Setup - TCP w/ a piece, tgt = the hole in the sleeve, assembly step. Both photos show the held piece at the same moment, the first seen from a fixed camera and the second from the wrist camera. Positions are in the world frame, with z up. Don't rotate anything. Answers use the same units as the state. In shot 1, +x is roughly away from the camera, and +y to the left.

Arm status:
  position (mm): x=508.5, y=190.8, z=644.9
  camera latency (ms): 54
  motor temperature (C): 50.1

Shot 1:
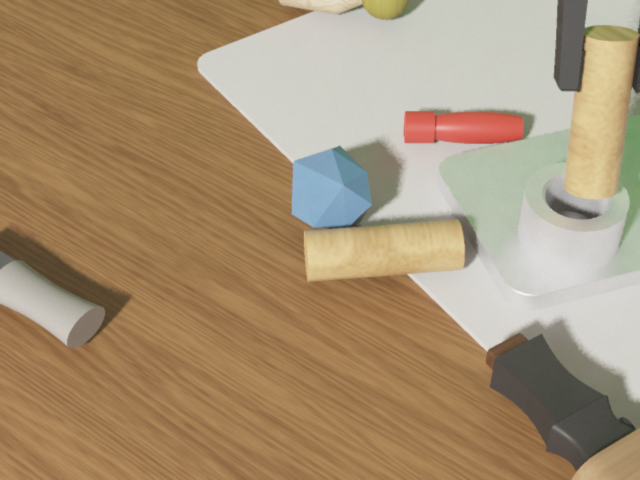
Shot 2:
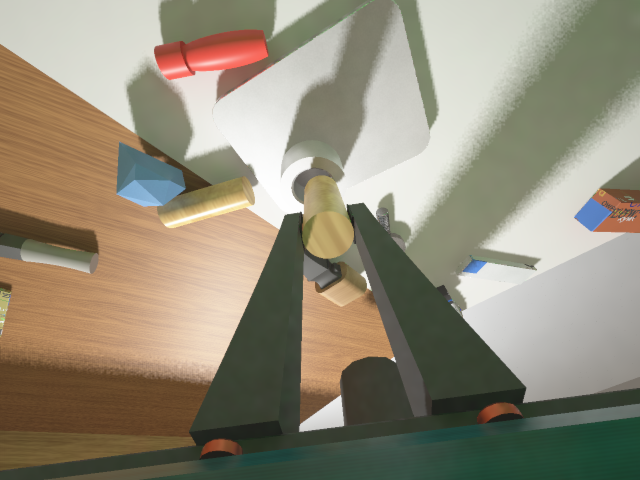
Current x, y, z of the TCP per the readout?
x=508.5, y=190.8, z=644.9
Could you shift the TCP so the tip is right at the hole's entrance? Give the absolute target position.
x=508.7, y=195.2, z=639.9
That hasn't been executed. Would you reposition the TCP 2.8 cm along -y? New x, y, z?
x=508.5, y=162.8, z=644.9
